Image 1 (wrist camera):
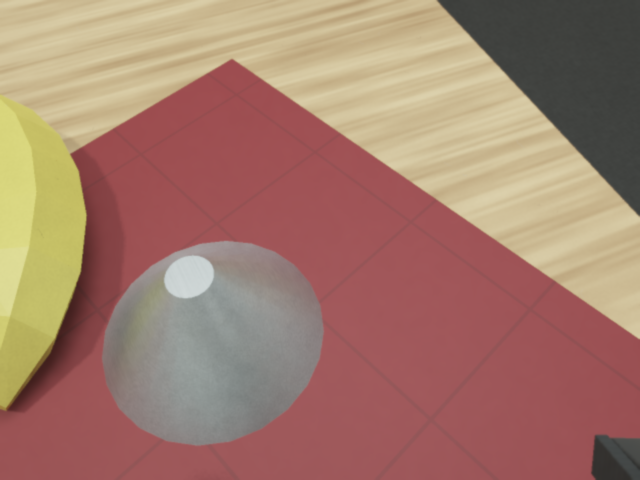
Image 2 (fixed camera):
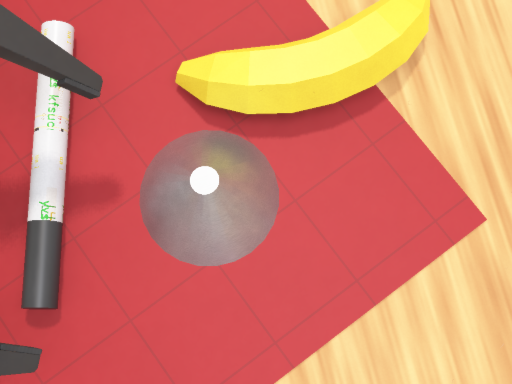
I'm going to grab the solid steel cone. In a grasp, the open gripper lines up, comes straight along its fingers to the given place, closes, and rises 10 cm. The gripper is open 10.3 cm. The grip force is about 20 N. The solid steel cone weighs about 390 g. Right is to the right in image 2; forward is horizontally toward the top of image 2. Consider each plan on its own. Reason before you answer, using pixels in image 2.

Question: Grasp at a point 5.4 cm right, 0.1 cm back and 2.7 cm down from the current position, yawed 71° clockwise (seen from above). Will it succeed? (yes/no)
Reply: Open fingertips: [90, 253] and [322, 212]
Their height above the table: 3.1 cm
Way in: clear.
Between the pads: nothing. They close 0.7 cm to the side of it.
Answer: no

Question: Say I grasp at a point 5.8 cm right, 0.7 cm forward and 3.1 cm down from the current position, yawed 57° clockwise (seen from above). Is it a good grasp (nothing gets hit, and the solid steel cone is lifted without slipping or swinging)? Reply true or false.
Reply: Open fingertips: [108, 261] and [321, 172]
Their height above the table: 2.6 cm
Way in: clear.
The fingers overlap it by 1.3 cm from their tips.
They meet a corner or a slope.
That's too steep for friction to hold.
Answer: false
